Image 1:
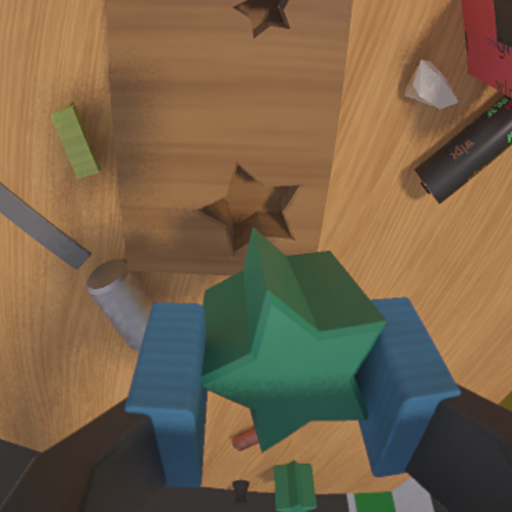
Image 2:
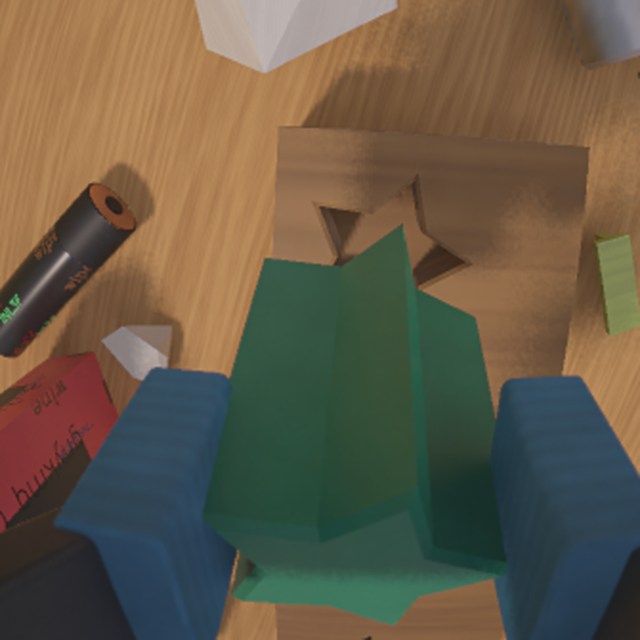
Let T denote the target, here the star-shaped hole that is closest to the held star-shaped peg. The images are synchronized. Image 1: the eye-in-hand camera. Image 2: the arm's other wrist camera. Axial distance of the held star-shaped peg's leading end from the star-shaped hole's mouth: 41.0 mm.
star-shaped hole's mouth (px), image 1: (252, 213)
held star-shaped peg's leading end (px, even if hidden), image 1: (273, 288)
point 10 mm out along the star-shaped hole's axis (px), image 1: (253, 228)
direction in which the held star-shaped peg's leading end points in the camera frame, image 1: [-0.01, -0.11, 0.99]
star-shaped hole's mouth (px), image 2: (383, 259)
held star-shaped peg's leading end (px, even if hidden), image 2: (362, 311)
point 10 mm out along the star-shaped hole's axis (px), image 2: (384, 269)
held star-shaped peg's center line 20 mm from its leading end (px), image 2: (358, 396)
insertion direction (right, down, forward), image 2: [-0.01, -0.09, 1.00]
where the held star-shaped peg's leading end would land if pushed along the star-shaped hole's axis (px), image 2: (364, 258)
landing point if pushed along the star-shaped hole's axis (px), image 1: (264, 213)
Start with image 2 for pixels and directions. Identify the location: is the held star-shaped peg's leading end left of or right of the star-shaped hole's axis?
left
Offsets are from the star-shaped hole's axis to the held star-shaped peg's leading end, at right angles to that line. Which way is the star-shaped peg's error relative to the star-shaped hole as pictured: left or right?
Left
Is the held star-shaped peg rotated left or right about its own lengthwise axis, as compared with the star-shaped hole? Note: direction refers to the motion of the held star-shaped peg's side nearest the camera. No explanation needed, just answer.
left
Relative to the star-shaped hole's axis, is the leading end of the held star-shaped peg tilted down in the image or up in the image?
up
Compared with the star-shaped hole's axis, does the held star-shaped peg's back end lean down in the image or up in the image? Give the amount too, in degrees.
21° down
